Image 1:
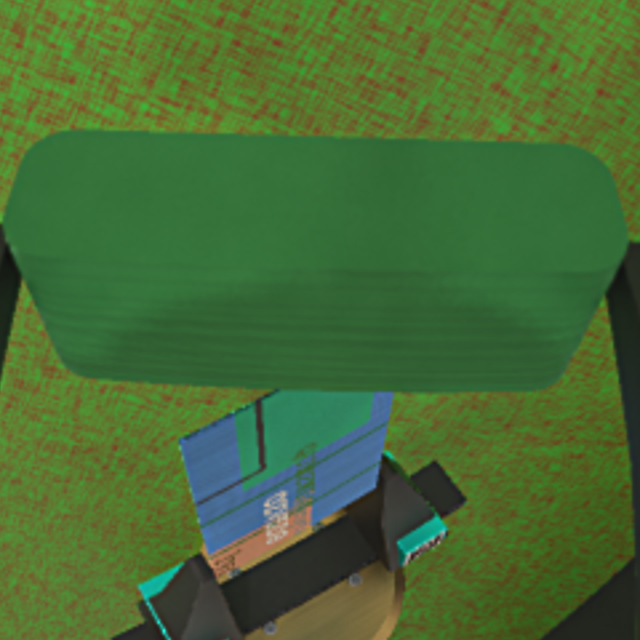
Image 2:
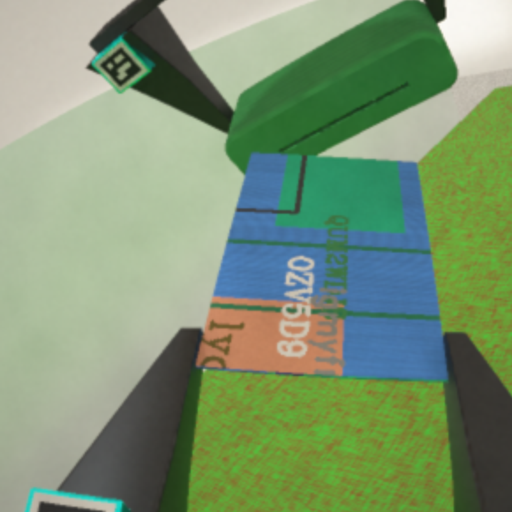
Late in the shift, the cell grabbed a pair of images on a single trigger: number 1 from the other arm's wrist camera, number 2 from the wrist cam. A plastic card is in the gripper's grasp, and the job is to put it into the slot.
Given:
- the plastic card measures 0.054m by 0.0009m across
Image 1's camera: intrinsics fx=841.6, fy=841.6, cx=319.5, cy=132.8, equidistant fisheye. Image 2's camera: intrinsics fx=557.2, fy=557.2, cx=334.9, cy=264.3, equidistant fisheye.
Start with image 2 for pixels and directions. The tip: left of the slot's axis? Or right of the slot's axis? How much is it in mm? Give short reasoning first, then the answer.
Tip at [334, 157], slot at [341, 119]
Gap along the axis ≈ 22.5 mm
Pushed straight in, it lands at [334, 122]
Its miss has a component of 7.7 px left
Scale that way ≈ 2.81 px/mm
Offset = 7.7 / 2.81 = 2.7 mm
Answer: left, 2.7 mm
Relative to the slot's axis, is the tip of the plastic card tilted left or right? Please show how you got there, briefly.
Tip at [334, 157]
50 mm back along its center line: [328, 261]
If it were straight, that would be at [334, 268]
The difference has a component of 6.6 px left
At about 3.9 px/mm, that's 6.6 / 3.9 = 1.7 mm
Its back end leans asin(1.7 / 50) = 2° that way, so its tip points right
Answer: right
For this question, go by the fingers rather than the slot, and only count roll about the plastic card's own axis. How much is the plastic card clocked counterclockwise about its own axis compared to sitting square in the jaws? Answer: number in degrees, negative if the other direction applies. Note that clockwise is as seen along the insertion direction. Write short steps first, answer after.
Across its tip, its midline runs from [255, 153] to [412, 162]
Square in the fingers, that would run from [256, 155] to [412, 161]
So it's rolled about 1° clockwise
Answer: -1
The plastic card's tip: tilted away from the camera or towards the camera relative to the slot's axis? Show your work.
If it were straight, the plastic card would be seen about 35° from end-on
It's seen about 32° from end-on
Its back end leans 35 - 32 = 3° towards the camera, so its tip points away from the camera
Answer: away
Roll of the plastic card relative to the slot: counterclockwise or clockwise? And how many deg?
clockwise, 35°
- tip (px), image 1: [298, 379]
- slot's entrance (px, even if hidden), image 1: [315, 319]
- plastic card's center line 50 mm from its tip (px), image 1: [297, 481]
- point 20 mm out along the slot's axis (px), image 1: [313, 372]
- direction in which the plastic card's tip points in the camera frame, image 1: [0.02, -0.75, -0.67]
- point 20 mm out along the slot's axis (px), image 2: [342, 150]
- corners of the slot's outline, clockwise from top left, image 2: [280, 150], [405, 84], [407, 87], [282, 152]
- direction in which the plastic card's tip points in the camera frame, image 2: [0.03, -0.68, 0.73]
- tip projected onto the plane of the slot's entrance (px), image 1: [298, 320]
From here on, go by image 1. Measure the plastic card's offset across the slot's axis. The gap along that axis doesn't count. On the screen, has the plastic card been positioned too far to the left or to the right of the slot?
It has been positioned too far to the left.
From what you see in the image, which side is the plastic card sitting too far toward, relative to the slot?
The left
